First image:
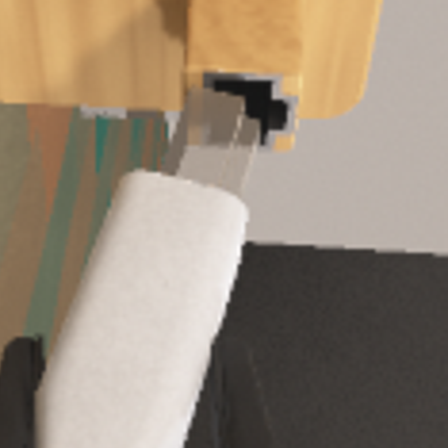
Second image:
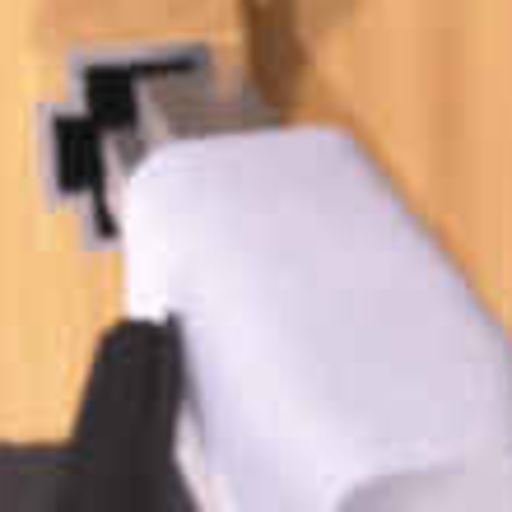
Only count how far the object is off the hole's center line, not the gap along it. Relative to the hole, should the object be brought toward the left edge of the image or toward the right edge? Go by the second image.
It should be brought toward the left edge.
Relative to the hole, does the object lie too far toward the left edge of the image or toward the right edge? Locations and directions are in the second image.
It lies too far toward the right edge.
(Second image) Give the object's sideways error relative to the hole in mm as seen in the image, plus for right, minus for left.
+2.9 mm
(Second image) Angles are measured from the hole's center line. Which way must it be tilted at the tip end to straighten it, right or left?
right
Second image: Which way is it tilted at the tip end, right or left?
left
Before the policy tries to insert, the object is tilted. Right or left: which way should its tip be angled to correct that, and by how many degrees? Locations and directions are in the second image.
Right, 11.7 degrees
